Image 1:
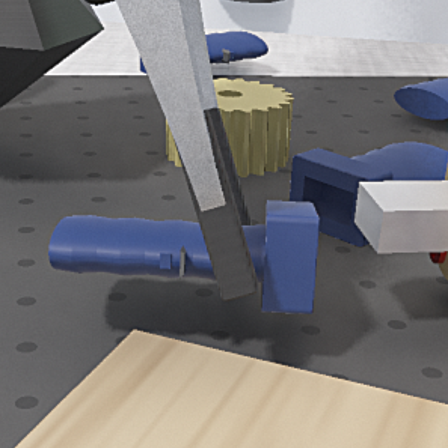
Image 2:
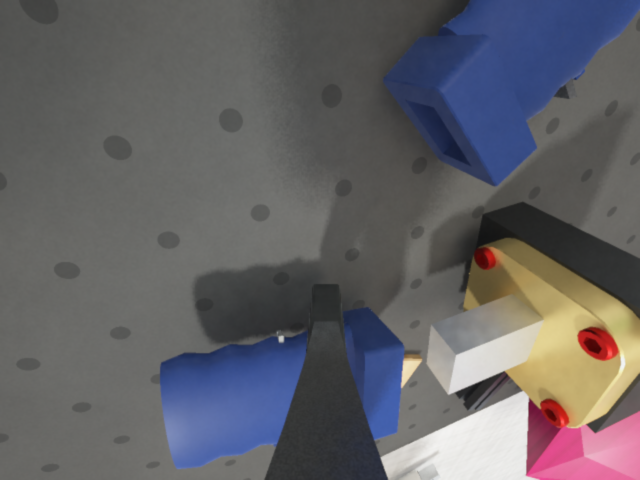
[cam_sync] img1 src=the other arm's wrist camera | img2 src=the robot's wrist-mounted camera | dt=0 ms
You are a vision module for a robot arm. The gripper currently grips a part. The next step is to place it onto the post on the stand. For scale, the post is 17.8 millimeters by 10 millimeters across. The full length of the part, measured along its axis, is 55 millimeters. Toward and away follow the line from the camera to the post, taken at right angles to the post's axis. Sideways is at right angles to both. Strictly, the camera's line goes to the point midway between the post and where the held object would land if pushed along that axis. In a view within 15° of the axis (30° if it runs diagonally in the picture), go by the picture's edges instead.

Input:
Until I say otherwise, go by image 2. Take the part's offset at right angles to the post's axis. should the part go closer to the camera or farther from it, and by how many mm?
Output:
closer to the camera, 7.6 mm
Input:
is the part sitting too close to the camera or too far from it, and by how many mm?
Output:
too far from the camera, 7.6 mm
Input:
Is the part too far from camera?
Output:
Yes
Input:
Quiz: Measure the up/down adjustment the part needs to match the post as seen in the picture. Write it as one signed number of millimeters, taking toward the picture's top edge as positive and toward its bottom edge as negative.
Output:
-3.9 mm
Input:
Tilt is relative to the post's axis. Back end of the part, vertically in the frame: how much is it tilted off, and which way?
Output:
6.3°, up
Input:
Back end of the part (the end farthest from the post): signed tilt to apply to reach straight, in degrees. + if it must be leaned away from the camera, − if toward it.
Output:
10.6°
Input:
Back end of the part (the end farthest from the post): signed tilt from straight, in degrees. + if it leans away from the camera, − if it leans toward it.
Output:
-10.6°
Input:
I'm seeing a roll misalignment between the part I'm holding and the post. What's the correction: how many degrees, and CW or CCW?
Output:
14.9° CW
